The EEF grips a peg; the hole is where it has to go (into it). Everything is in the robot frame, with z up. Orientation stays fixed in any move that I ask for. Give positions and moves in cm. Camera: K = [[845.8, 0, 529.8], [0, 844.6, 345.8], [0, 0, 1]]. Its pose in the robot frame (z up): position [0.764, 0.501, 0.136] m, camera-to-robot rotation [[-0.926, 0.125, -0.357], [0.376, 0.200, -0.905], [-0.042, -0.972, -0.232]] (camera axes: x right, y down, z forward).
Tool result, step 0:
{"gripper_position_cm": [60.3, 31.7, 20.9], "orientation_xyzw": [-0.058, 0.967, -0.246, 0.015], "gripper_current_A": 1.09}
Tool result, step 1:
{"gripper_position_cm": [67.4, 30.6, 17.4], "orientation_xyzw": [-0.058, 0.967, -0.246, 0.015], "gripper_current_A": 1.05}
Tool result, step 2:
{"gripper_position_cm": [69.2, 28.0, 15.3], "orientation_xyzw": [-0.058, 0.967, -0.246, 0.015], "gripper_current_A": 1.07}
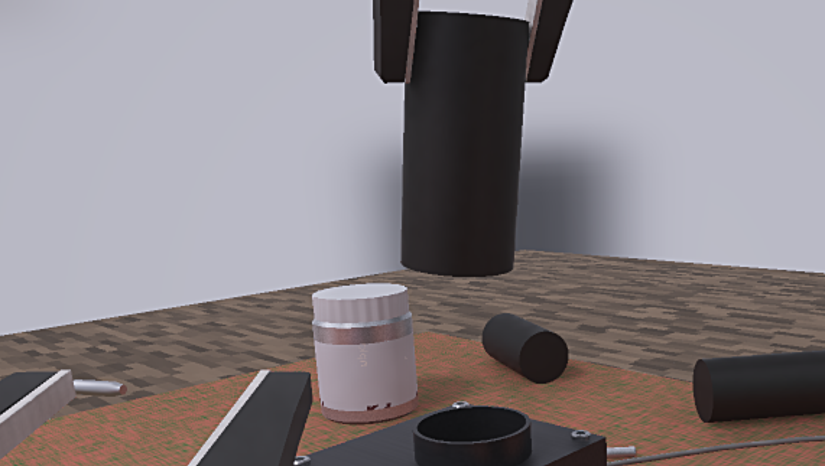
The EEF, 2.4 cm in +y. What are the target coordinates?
[69.2, 30.4, 15.3]
